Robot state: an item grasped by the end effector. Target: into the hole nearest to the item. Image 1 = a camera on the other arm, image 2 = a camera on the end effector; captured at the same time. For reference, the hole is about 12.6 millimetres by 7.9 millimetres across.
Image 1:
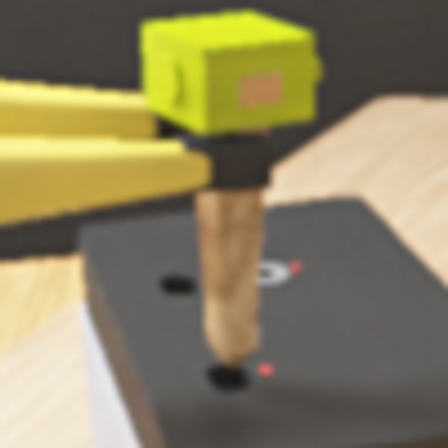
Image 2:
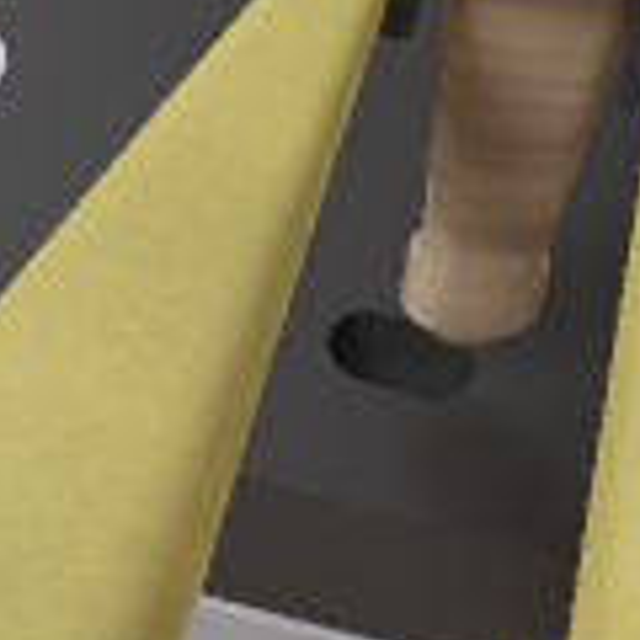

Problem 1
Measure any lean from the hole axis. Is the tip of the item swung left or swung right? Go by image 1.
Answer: It's swung left.
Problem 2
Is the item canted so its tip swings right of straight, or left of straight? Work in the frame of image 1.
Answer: Left
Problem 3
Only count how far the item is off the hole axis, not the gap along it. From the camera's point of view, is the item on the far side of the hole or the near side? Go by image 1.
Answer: The near side
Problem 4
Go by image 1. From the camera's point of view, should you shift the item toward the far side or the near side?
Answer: The far side
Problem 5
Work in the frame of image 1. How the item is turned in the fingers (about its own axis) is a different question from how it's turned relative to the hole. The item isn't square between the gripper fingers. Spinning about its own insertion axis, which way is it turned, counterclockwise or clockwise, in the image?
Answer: counterclockwise
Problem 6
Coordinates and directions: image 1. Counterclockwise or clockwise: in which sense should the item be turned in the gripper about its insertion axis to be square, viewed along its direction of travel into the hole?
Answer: Clockwise
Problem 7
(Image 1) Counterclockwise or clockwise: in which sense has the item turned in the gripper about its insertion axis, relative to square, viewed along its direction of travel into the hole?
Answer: Counterclockwise
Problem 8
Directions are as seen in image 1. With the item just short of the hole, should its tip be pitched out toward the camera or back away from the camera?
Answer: Back away from the camera
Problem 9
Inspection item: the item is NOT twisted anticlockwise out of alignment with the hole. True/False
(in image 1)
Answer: False
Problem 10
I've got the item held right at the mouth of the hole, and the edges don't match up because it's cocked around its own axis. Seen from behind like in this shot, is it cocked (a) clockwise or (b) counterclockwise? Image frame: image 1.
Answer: b
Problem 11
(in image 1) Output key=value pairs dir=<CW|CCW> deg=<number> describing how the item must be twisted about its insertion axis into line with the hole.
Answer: dir=CW deg=14.5
